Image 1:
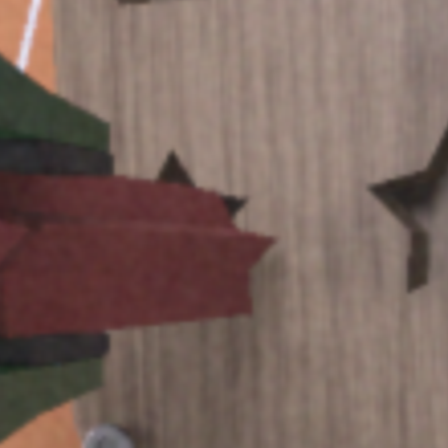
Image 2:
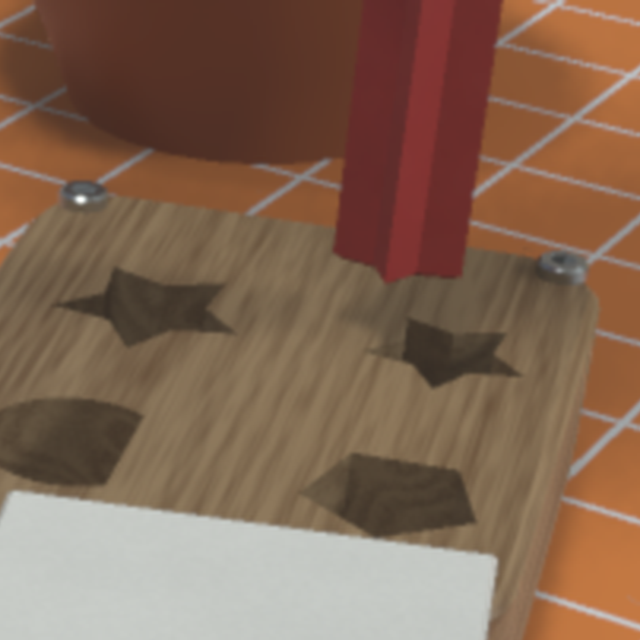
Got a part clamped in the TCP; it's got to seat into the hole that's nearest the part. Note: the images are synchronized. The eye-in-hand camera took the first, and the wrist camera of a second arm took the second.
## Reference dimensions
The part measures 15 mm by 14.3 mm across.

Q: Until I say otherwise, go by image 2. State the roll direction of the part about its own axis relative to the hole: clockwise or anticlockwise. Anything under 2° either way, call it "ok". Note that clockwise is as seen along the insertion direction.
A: clockwise

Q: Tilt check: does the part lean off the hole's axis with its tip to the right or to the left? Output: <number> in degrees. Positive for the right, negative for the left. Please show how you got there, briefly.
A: Tip at [401, 262]
20 mm back along its center line: [424, 92]
If it were straight, that would be at [424, 92]
The difference has a component of 0.0 px to the right
At about 9.18 px/mm, that's 0.0 / 9.18 = 0.0 mm
Its tail end leans asin(0.0 / 20) = 0° that way
Final answer: 0

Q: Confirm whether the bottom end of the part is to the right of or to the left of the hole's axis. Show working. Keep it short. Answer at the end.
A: Tip at [401, 262], hole at [446, 353]
Gap along the axis ≈ 8.3 mm
Pushed straight in, it lands at [392, 329]
Its miss has a component of 57.4 px to the left
Scale that way ≈ 8.8 px/mm
Offset = 57.4 / 8.8 = 6.5 mm
Final answer: left

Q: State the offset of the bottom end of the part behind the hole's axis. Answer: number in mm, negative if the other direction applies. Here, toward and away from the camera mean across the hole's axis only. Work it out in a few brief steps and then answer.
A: Image 2: tip at [401, 262], hole at [446, 353]
Image 1: tip at [216, 258], hole at [175, 228]
Let g be the gap along the axis, d the offset away from image 2's camera, and s the offset to the right in image 2
s ≈ -6.5 mm
In image 2 it looks 9.5 mm out along the axis: 0.91 g + 0.42 d = 9.5
In image 1 it looks 3.1 mm across the axis (down is positive): 0.97 d + 0.23 s = 3.1
Solving: g = 8.3 mm, d = 4.7 mm
Final answer: 4.7
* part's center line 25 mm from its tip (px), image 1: [157, 257]
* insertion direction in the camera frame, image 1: [0.25, 0.01, 0.97]
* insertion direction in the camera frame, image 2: [-0.02, 0.80, 0.60]
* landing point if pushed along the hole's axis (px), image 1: [233, 258]

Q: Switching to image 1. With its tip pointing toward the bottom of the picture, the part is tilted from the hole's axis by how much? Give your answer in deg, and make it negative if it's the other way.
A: 0
